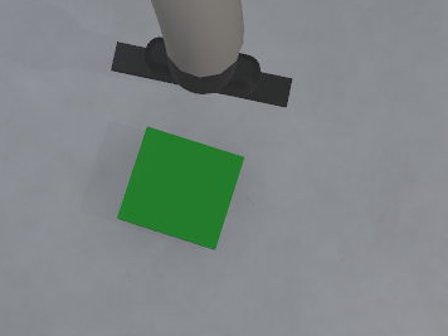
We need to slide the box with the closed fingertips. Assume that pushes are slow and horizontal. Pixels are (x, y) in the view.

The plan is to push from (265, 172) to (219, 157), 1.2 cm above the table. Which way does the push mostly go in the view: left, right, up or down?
left

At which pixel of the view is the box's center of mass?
(181, 189)

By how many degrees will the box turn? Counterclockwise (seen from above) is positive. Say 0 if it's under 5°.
25
